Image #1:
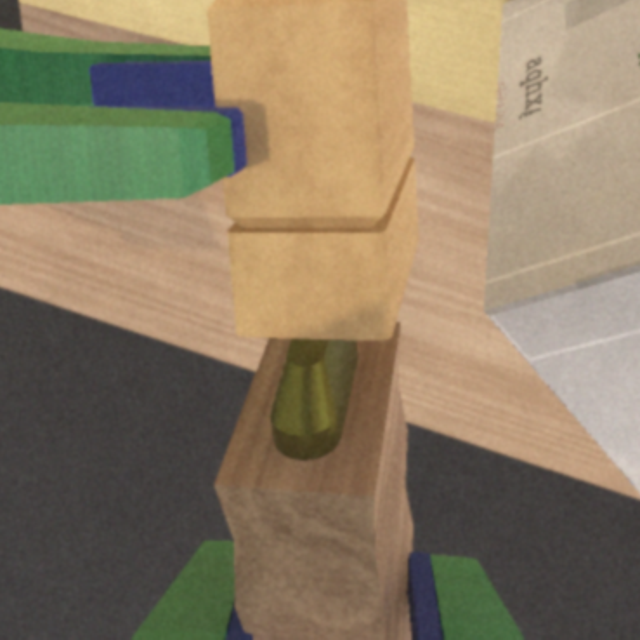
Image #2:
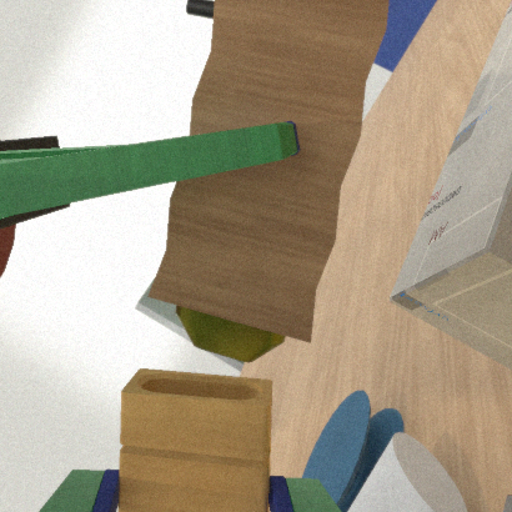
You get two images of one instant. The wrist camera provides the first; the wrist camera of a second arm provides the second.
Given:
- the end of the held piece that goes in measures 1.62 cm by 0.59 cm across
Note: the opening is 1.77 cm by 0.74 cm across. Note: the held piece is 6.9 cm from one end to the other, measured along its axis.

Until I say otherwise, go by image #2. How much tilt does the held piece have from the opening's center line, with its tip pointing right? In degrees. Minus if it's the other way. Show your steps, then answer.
Tip at (222, 351)
30 mm back along its center line: (270, 148)
If it were straight, that would be at (228, 143)
The difference has a component of 41.2 px right
At about 7.03 px/mm, that's 41.2 / 7.03 = 5.9 mm
Its back end leans asin(5.9 / 30) = 11° that way, so its tip points left
Answer: -11

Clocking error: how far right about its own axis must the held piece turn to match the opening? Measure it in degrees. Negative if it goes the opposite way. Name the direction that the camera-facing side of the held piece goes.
1

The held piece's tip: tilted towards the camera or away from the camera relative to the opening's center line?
away

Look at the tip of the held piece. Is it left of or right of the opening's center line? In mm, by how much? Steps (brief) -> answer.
Tip at (222, 351), opening at (199, 385)
Gap along the axis ≈ 6.4 mm
Pushed straight in, it lands at (221, 396)
Its miss has a component of 22.7 px right
Scale that way ≈ 6.8 px/mm
Offset = 22.7 / 6.8 = 3.3 mm
Answer: 3.3 mm right

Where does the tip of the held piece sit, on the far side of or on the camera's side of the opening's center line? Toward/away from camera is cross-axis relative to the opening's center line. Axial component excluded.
camera's side

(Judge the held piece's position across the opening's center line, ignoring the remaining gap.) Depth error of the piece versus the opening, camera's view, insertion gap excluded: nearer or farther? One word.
nearer

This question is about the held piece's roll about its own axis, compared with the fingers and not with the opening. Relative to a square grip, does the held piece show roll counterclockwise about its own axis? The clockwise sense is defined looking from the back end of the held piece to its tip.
yes

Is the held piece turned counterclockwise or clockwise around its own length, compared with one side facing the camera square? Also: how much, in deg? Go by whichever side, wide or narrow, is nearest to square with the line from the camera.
4° clockwise
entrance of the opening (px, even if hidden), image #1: (338, 280)
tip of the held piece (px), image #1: (311, 333)
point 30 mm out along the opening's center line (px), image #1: (360, 606)
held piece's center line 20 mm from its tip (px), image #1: (330, 506)
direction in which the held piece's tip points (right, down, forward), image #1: [-0.08, -0.92, -0.38]
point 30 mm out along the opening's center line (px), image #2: (204, 186)
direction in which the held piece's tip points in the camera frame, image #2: [-0.22, 0.97, 0.05]
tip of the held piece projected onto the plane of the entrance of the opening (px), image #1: (306, 263)
